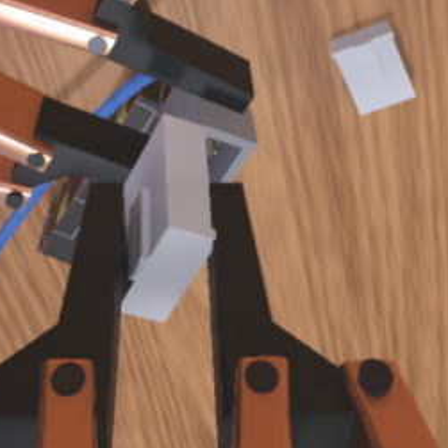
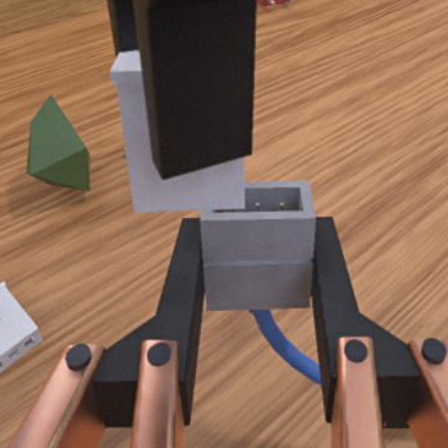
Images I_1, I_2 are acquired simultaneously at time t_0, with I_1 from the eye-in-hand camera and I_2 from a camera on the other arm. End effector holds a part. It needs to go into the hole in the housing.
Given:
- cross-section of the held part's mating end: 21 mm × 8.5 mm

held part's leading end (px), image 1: (162,156)
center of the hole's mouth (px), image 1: (204,174)
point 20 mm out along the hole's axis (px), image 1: (210,241)
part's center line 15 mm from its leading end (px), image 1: (164,211)
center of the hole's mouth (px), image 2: (257,199)
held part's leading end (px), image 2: (191,197)
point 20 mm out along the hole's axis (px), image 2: (257,129)
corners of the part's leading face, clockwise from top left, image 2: (141,185), (244,182), (244,209), (134,213)
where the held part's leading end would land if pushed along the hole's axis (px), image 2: (195,253)
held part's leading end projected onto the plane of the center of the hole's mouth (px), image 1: (161,110)
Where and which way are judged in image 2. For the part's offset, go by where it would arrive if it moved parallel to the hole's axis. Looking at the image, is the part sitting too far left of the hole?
Yes
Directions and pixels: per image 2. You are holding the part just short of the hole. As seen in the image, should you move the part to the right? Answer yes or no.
Yes
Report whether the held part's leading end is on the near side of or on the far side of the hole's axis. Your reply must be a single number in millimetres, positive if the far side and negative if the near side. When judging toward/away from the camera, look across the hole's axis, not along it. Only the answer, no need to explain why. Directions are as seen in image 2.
-16.6
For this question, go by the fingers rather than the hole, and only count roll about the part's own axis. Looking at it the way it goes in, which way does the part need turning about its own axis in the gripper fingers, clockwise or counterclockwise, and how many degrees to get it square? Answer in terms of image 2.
23° counterclockwise
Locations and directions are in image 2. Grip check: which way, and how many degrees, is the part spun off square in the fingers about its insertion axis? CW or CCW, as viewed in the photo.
CW 23°
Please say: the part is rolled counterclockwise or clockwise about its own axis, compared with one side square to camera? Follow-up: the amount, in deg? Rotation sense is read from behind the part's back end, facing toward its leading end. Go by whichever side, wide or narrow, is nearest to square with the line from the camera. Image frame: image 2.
clockwise, 7 deg
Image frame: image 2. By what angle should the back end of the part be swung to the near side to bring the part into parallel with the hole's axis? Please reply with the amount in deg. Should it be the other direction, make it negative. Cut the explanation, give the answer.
0
